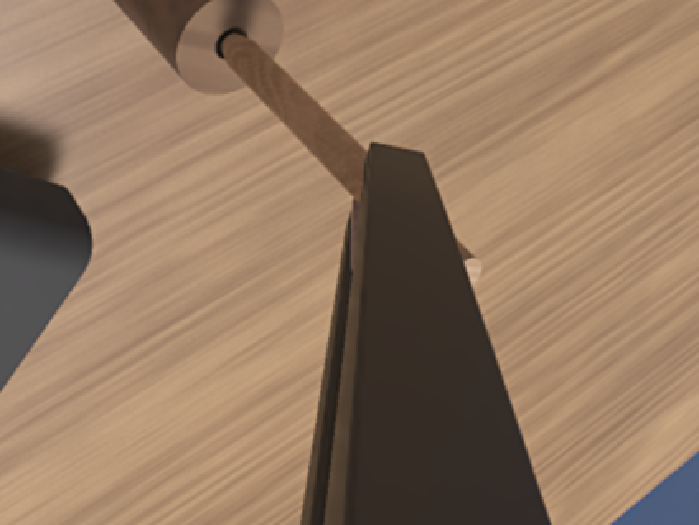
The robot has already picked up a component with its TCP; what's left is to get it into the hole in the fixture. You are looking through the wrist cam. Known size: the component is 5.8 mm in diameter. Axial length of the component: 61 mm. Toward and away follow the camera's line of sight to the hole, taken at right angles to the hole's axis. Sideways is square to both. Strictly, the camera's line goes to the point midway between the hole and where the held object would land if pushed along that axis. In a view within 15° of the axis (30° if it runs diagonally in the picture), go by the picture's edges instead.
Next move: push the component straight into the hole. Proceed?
Yes. It's lined up and straight, so slide it straight in.
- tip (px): (232, 44)
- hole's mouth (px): (231, 43)
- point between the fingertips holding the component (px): (384, 185)
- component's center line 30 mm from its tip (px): (330, 143)
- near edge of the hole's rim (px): (221, 33)
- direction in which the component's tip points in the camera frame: [-0.58, -0.47, 0.67]
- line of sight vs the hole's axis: 41°
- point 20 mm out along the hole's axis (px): (294, 107)
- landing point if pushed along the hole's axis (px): (231, 43)
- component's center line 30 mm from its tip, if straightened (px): (330, 143)
